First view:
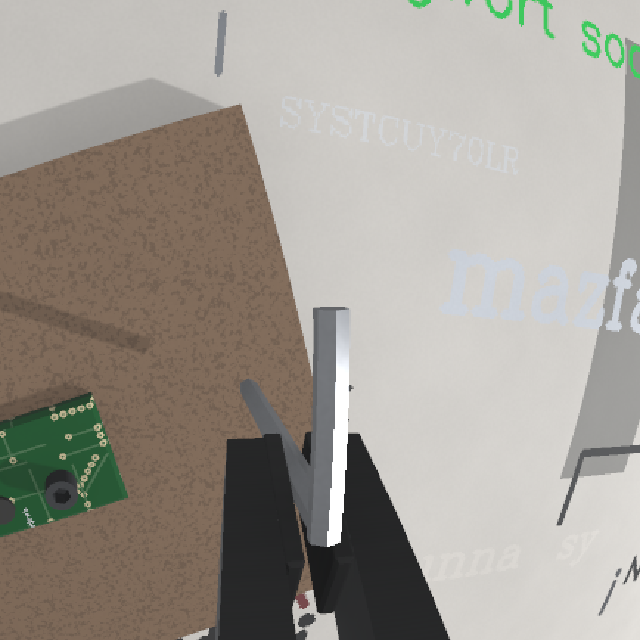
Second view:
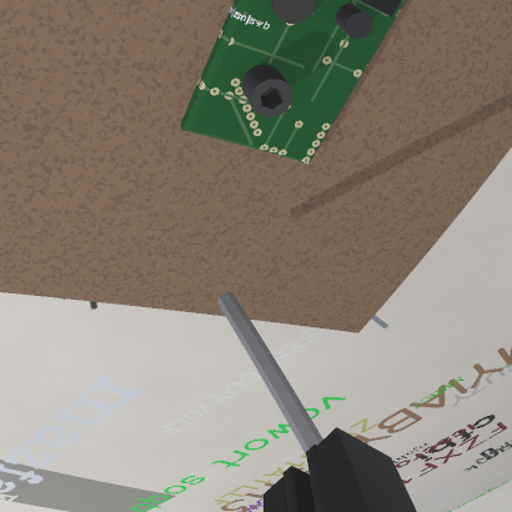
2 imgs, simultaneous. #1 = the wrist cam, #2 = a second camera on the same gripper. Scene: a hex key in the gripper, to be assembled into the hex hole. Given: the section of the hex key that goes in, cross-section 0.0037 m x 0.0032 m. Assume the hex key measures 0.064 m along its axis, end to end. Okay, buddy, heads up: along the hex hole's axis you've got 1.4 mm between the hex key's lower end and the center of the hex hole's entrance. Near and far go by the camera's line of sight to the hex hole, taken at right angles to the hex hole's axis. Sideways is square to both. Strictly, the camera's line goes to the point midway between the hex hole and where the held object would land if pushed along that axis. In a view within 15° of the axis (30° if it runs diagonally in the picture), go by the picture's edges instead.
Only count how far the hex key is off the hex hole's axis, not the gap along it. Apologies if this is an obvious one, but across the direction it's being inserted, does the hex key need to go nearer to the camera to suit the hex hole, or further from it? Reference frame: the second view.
nearer
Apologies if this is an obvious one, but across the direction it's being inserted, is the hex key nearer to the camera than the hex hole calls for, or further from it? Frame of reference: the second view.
further
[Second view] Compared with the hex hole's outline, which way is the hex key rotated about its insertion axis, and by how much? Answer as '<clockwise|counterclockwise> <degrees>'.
clockwise 15
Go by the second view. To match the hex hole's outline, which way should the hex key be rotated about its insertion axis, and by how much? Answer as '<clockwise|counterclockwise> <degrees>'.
counterclockwise 15
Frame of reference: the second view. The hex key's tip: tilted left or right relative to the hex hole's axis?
left
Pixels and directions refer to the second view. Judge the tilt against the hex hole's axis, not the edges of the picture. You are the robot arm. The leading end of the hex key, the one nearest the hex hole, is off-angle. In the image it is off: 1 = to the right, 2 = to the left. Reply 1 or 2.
2
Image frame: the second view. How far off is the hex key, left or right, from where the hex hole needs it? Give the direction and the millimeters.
20 mm left
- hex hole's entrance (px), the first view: [61, 496]
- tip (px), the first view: [248, 387]
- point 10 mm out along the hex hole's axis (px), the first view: [62, 521]
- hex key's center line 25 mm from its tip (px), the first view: [268, 422]
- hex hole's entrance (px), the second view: [272, 98]
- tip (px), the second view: [225, 297]
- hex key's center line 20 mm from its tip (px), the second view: [270, 371]
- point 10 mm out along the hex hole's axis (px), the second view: [294, 132]
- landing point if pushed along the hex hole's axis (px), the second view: [223, 292]
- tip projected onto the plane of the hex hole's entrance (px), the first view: [246, 384]
